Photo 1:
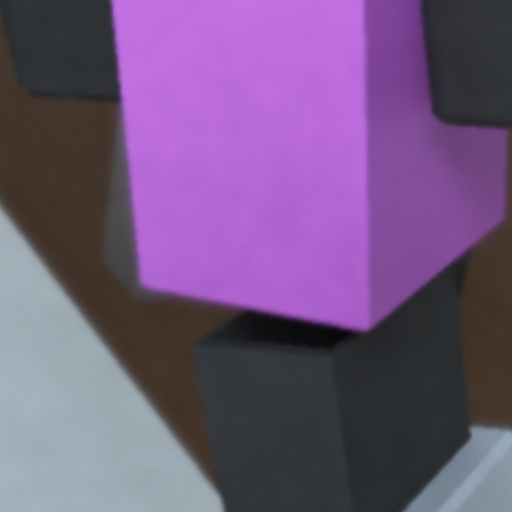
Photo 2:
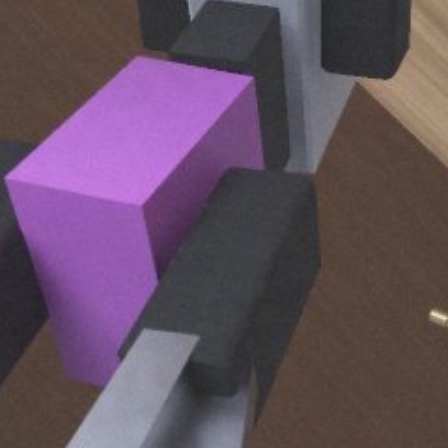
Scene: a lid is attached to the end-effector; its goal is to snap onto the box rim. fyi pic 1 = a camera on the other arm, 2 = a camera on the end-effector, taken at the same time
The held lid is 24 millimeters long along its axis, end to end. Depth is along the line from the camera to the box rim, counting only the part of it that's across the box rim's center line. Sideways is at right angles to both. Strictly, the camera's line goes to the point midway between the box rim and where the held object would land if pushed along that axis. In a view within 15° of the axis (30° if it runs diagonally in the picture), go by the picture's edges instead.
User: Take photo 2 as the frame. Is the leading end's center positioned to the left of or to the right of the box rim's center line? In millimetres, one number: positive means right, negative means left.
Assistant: +1.0
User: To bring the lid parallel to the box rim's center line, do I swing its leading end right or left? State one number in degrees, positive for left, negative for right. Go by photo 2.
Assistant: +6.1
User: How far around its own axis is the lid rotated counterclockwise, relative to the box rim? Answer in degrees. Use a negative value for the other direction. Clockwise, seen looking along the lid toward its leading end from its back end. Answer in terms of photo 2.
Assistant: +0.8
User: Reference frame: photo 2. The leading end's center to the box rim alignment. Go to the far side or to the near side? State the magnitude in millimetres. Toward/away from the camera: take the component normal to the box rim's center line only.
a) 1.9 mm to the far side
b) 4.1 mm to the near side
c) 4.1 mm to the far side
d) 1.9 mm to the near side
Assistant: d
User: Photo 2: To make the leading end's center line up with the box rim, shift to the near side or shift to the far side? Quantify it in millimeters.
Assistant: Near side, 1.9 mm
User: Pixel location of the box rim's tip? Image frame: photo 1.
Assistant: [334, 299]
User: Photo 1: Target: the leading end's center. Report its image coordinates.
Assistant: [343, 252]
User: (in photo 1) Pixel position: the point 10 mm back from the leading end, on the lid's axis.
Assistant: [339, 86]
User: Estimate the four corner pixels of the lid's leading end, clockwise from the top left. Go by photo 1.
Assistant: [141, 290], [323, 187], [504, 222], [369, 334]
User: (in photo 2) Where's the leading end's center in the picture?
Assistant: [212, 166]
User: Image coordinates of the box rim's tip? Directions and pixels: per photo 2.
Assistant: [217, 138]
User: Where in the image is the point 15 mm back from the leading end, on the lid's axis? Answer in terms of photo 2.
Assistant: [146, 245]
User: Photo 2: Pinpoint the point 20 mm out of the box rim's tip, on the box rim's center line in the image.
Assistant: [150, 249]
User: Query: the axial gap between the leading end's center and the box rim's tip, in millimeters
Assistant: 2.4 mm
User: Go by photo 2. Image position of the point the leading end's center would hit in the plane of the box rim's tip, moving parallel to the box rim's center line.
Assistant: [218, 154]
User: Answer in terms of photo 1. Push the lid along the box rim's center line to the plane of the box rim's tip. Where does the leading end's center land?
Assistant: [348, 290]
